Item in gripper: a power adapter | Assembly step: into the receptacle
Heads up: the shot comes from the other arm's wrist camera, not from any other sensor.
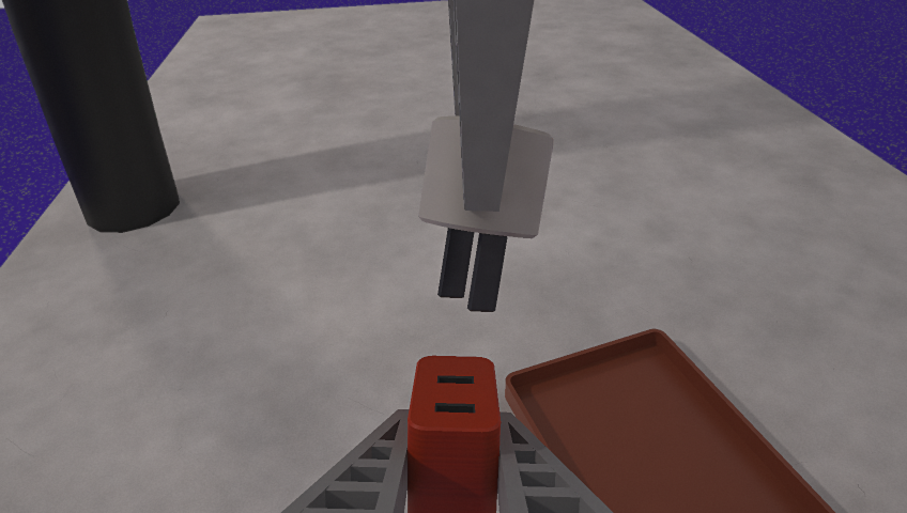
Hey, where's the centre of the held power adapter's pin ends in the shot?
(465, 304)

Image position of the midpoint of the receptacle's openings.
(455, 393)

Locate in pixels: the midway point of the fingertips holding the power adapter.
(476, 198)

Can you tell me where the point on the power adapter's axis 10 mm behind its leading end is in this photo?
(472, 259)

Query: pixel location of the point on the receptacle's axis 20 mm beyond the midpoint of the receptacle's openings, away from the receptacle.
(457, 308)

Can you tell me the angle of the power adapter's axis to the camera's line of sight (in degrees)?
79.5

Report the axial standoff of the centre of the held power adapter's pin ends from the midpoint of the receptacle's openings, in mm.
19.2

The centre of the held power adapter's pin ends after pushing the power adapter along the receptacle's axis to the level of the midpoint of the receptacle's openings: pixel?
(462, 382)

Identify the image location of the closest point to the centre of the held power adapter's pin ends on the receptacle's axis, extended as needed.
(457, 311)

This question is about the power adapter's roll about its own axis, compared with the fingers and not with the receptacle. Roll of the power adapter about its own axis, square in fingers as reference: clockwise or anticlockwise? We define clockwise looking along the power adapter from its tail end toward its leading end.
anticlockwise

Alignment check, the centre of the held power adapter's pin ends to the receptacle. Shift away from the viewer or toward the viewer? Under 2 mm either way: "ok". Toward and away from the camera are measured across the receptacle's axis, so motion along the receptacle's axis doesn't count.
toward

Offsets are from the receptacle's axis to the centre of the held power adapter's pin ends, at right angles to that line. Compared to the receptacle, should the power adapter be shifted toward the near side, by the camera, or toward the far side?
Toward the near side, 4.9 mm.

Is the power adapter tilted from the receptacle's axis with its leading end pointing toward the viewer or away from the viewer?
toward

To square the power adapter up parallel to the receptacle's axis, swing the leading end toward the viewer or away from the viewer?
away

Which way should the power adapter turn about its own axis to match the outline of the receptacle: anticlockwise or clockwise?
clockwise

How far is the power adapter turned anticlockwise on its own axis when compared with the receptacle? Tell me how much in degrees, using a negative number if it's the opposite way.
31.2

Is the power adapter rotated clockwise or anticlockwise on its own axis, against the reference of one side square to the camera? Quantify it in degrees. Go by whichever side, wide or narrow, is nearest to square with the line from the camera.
34.0° anticlockwise

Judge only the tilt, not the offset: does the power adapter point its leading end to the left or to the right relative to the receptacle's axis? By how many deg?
7.4° left

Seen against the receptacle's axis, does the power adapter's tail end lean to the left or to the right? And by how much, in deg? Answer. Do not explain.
7.4° right
